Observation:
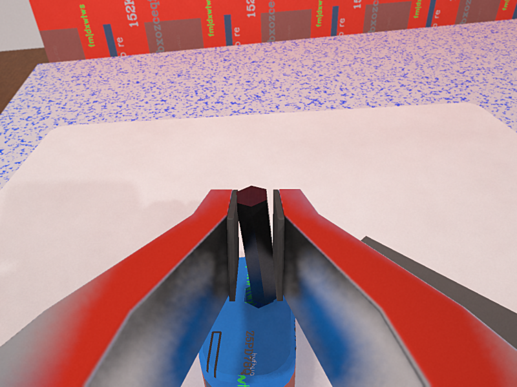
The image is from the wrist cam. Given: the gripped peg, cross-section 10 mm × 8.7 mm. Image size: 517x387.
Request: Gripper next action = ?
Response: Swing the gripped peg's top 4.0° right, pivoting on its tip. Turn it 3.3° clockwise, as seen from its top. Shift the gripped peg 2.0 mm left and 0.8 mm away from the camera. Then push it straight in.
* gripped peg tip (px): (265, 292)
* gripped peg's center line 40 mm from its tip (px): (251, 199)
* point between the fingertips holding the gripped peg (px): (255, 223)
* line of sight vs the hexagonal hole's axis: 40.8°
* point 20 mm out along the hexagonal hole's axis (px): (257, 252)
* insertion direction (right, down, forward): [0.03, 0.82, 0.57]
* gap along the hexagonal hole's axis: 1.9 mm
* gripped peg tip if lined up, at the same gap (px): (259, 291)
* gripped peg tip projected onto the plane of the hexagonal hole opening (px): (265, 296)
